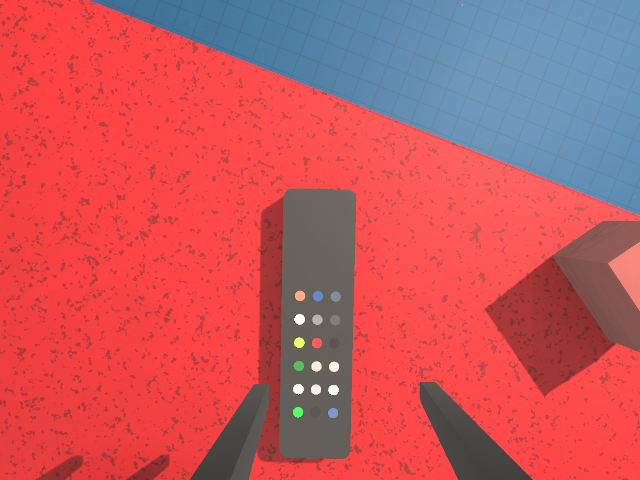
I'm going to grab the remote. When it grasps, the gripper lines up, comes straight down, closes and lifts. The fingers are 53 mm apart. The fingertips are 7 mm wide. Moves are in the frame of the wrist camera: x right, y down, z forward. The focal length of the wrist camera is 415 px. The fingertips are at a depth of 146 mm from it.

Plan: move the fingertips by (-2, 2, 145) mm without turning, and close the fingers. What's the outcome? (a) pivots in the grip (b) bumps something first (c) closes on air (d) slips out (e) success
b

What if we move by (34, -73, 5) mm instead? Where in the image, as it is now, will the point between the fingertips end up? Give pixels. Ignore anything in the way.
(436, 185)
